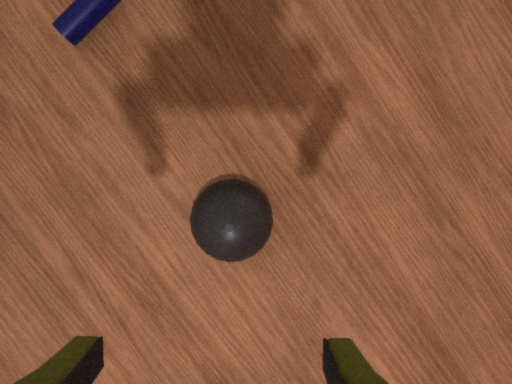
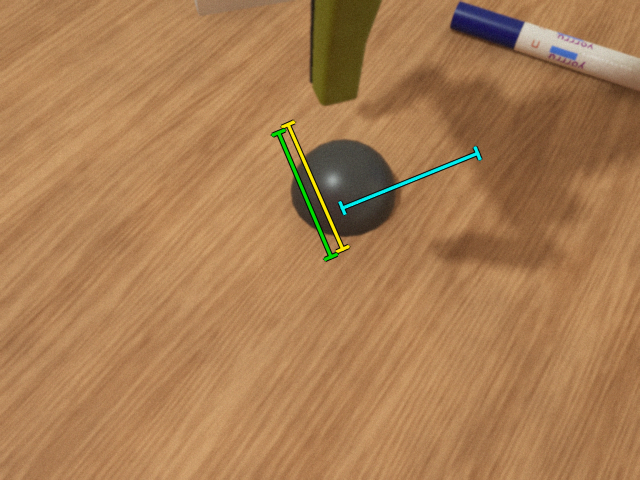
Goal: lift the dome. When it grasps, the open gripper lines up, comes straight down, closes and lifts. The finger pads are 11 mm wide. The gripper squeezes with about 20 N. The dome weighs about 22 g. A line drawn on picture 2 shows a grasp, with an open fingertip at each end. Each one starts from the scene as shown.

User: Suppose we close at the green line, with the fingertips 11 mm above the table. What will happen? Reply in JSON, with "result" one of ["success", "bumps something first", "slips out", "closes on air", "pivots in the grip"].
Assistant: {"result": "slips out"}

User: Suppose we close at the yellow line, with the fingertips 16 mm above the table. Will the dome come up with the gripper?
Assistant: No
